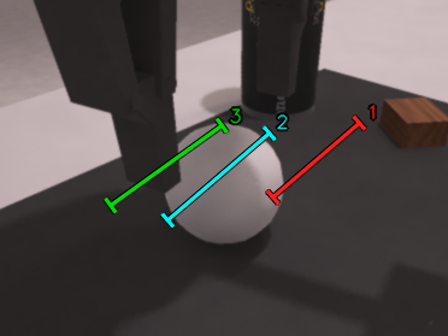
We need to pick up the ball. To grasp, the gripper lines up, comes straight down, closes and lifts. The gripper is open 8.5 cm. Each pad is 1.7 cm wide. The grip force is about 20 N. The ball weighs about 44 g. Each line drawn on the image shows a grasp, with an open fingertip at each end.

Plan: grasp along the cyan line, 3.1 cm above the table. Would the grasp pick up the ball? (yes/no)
yes
